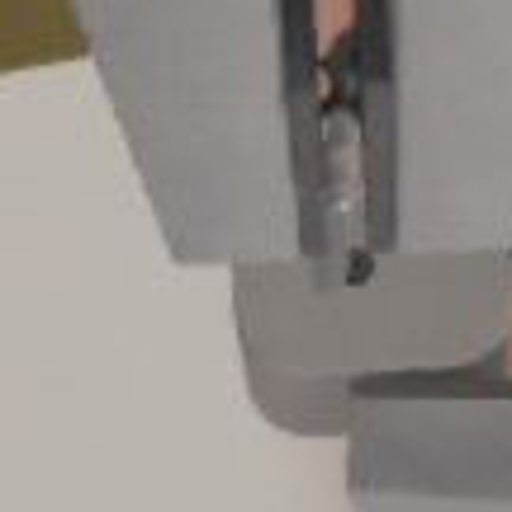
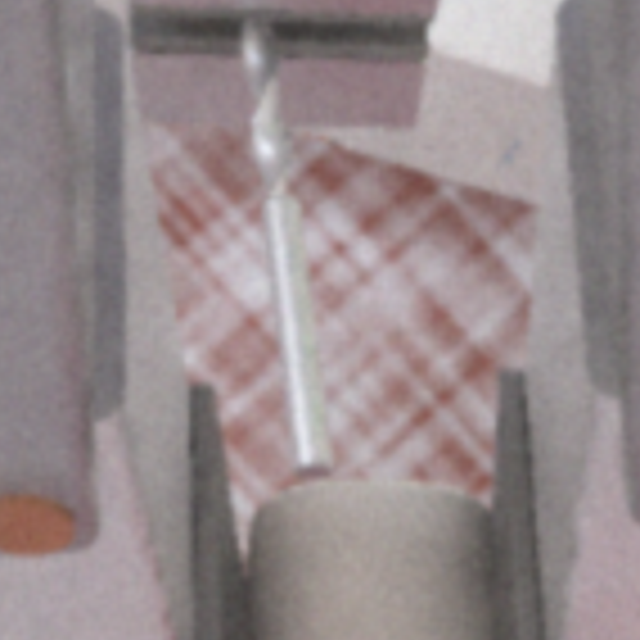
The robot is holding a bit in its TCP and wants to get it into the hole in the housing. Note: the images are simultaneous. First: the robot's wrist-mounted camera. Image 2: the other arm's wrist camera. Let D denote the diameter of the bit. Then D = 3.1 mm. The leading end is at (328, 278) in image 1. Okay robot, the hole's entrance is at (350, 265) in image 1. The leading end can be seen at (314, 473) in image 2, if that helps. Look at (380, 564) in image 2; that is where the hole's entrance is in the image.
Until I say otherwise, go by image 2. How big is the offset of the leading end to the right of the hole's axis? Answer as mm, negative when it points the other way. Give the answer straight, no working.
-5

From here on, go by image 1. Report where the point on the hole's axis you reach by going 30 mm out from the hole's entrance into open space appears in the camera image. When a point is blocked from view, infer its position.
(341, 109)

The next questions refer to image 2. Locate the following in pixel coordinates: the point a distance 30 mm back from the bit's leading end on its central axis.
(268, 108)

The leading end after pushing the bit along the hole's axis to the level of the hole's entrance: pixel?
(317, 574)

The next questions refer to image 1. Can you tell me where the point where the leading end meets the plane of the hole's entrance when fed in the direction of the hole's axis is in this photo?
(331, 314)

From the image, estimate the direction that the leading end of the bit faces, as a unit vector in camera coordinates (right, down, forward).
[-0.07, 0.25, 0.97]

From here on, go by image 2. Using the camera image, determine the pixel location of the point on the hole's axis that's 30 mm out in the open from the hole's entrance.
(367, 199)

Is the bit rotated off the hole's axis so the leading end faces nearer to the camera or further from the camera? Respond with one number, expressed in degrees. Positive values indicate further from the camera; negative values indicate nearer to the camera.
3

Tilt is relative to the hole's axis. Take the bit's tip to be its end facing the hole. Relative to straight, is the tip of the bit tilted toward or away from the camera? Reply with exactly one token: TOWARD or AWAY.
AWAY

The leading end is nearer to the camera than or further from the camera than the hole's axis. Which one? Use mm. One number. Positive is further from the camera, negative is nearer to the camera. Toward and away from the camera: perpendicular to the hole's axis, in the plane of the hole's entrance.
1

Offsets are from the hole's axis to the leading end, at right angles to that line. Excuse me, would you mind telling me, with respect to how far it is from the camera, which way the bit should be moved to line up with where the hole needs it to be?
Nearer the camera

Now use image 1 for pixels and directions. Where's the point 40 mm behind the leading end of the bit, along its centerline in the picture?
(338, 99)

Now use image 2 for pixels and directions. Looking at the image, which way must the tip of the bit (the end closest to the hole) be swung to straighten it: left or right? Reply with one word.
left

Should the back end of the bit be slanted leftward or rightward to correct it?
It should be slanted rightward.

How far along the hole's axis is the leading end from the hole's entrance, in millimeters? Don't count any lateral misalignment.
8 mm

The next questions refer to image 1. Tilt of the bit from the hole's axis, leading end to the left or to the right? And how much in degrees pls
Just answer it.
left, 2°
